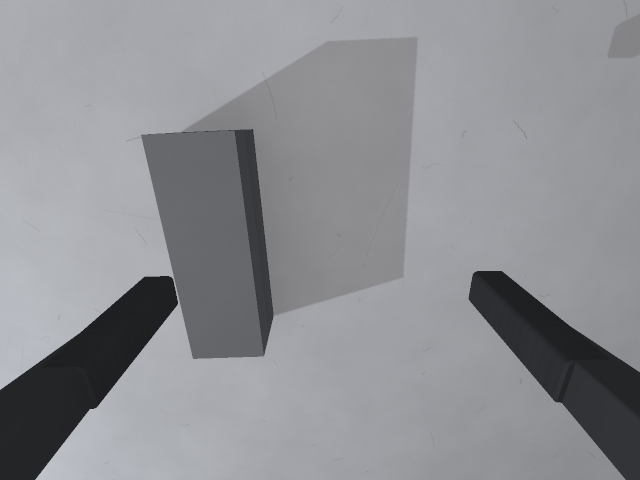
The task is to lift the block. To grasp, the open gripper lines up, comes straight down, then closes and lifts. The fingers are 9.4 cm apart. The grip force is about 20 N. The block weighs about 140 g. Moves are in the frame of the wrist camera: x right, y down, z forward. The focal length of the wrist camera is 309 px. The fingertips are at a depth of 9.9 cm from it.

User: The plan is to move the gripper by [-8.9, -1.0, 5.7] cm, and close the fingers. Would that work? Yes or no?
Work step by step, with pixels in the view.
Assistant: Open fingertips: [52, 252] and [237, 248]
Their height above the table: 2.1 cm
Way in: a finger hits the block at [229, 252].
Answer: No
